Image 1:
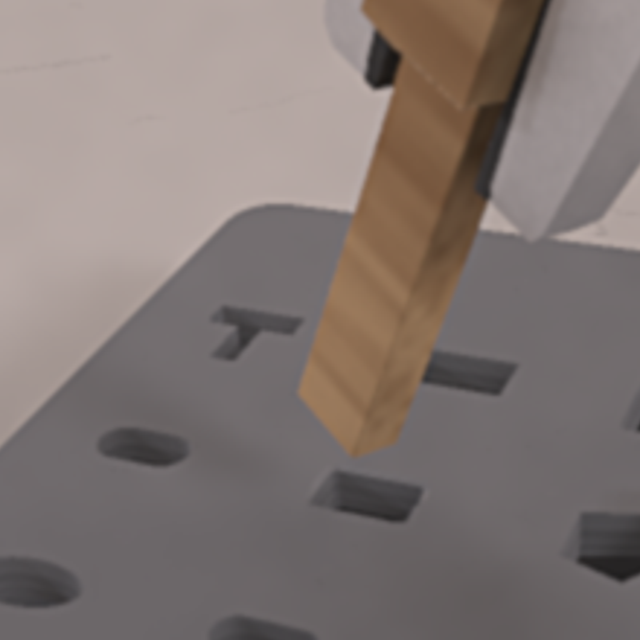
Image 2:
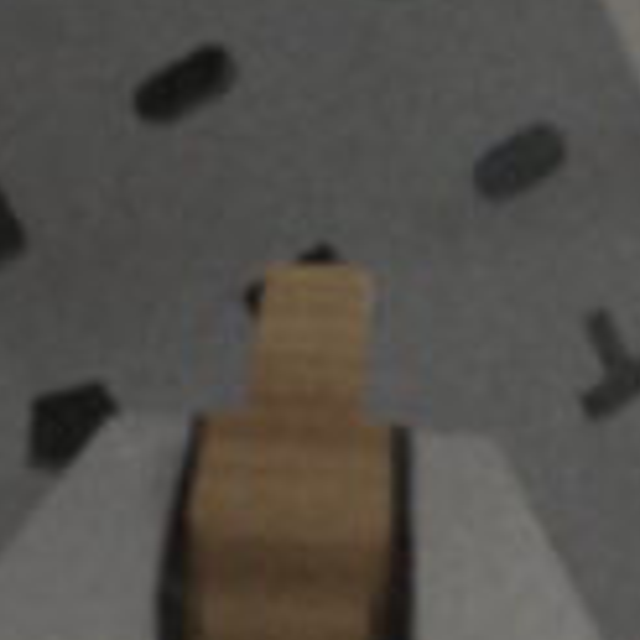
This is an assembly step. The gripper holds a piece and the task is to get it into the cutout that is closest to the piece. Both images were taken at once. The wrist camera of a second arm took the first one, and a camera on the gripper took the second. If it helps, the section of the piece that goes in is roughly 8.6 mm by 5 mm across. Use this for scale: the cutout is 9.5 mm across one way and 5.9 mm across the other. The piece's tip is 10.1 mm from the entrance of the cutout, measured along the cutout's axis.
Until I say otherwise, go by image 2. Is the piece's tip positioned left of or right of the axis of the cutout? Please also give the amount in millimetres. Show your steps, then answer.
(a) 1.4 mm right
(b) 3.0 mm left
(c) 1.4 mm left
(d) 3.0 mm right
Tip at (317, 293), cutout at (301, 295)
Gap along the axis ≈ 10.1 mm
Pushed straight in, it lands at (285, 266)
Its miss has a component of 15.5 px left
Scale that way ≈ 10.95 px/mm
Offset = 15.5 / 10.95 = 1.4 mm
Answer: c

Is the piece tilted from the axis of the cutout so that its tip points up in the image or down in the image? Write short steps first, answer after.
Tip at (317, 293)
50 mm back along its center line: (286, 599)
If it were straight, that would be at (548, 484)
The difference has a component of 97.2 px down in the image
At about 15.24 px/mm, that's 97.2 / 15.24 = 6.4 mm
Its back end leans asin(6.4 / 50) = 7° that way, so its tip points up in the image
Answer: up

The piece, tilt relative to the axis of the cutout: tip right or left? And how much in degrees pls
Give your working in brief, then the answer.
Tip at (317, 293)
50 mm back along its center line: (286, 599)
If it were straight, that would be at (548, 484)
The difference has a component of 250.6 px left
At about 15.64 px/mm, that's 250.6 / 15.64 = 16.0 mm
Its back end leans asin(16.0 / 50) = 19° that way, so its tip points right
Answer: 19° right

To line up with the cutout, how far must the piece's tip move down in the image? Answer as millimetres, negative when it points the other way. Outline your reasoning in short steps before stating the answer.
Tip at (317, 293), cutout at (301, 295)
Gap along the axis ≈ 10.1 mm
Pushed straight in, it lands at (285, 266)
Its miss has a component of 30.2 px up in the image
Scale that way ≈ 10.99 px/mm
Offset = 30.2 / 10.99 = 2.7 mm
Answer: 2.7

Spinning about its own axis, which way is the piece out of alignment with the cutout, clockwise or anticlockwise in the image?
It's out clockwise.
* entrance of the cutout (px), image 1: (366, 492)
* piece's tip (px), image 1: (347, 417)
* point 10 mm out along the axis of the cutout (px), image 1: (360, 399)
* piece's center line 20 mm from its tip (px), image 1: (411, 232)
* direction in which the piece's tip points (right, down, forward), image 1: [-0.21, 0.66, 0.72]
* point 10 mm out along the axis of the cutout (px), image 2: (334, 322)
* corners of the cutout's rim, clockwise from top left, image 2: (240, 295), (331, 239), (361, 294), (271, 350)
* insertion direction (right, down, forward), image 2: [-0.37, -0.31, 0.88]
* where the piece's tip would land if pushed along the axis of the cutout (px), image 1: (353, 511)

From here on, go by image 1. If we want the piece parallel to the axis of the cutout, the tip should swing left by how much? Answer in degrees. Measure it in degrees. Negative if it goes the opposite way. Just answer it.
-17

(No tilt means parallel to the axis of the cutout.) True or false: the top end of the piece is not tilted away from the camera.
True

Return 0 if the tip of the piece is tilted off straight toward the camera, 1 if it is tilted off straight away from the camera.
1
